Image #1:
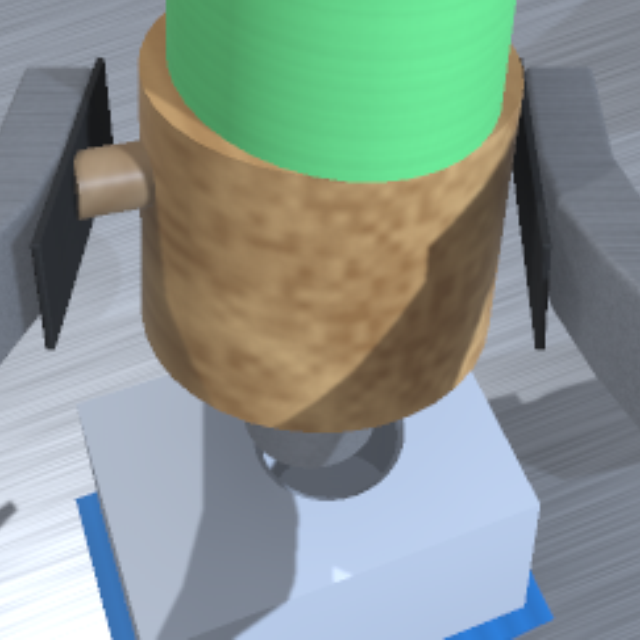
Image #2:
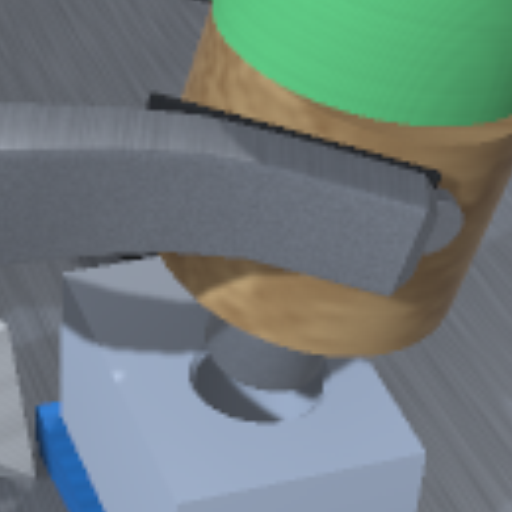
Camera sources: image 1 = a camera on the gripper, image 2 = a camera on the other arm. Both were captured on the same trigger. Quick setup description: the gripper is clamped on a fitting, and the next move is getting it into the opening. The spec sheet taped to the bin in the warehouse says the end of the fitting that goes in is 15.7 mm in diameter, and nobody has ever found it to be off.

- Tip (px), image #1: [309, 419]
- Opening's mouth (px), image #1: [329, 430]
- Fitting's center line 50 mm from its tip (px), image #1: [331, 72]
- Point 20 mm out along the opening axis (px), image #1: [326, 333]
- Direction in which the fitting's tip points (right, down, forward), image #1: [-0.07, 0.87, 0.49]
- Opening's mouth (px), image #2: [259, 375]
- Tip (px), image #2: [262, 349]
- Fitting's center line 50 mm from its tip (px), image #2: [381, 42]
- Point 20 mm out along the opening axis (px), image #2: [271, 251]
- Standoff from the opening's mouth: 2.4 mm
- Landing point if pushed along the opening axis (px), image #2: [260, 364]
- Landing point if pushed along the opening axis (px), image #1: [309, 430]
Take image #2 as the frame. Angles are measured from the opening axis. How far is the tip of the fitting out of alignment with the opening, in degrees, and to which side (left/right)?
12 degrees, left
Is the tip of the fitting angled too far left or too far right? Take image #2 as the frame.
Too far left
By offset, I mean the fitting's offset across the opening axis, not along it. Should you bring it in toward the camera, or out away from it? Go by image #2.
In toward the camera
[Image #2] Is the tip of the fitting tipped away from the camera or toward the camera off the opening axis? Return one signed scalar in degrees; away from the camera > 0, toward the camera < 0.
3
